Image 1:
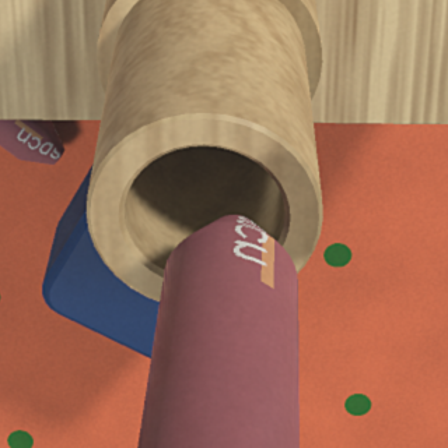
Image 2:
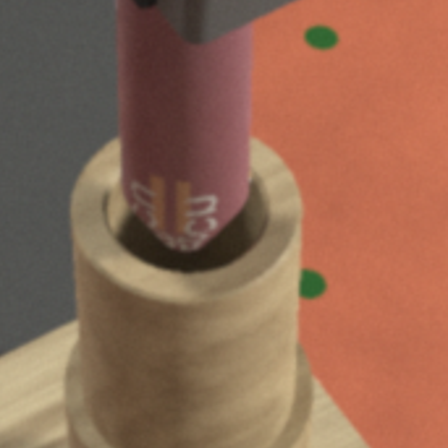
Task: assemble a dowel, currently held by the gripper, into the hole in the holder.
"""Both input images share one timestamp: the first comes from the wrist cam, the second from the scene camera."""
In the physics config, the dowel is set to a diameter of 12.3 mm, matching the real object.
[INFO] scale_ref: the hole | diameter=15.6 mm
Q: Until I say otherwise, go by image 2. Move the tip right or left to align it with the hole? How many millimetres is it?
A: Right, 0.1 mm

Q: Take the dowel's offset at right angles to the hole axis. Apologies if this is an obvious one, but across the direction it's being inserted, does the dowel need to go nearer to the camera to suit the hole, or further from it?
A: further

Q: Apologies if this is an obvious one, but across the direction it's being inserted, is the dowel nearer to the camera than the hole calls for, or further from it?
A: nearer

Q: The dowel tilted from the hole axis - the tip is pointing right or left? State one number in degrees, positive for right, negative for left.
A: 0

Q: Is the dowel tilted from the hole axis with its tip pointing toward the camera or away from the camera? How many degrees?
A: Toward, 3°

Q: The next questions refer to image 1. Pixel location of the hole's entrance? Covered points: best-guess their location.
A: [204, 217]

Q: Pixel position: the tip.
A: [234, 235]

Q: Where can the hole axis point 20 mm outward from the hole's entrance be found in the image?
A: [199, 359]

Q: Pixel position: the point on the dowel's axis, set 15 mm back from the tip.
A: [226, 335]

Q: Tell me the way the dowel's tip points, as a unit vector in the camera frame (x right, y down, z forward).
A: [0.08, -0.36, 0.93]

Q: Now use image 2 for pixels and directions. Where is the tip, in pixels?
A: [185, 232]

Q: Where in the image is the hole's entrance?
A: [186, 206]

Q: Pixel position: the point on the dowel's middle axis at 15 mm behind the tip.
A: [184, 130]

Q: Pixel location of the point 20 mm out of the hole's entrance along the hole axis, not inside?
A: [184, 77]

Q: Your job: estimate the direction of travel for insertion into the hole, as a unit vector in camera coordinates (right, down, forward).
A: [0.08, 0.69, 0.72]

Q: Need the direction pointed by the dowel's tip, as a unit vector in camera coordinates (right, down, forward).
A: [0.07, 0.73, 0.68]

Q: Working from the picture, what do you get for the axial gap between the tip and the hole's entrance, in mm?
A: 0.3 mm

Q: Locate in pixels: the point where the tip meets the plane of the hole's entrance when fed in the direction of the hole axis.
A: [185, 234]

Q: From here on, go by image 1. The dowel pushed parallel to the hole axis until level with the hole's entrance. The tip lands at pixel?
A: [234, 234]

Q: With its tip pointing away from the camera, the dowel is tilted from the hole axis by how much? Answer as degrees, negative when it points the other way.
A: 2

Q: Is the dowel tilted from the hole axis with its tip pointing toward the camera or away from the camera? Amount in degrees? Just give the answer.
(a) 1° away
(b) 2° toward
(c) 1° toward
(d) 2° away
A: d
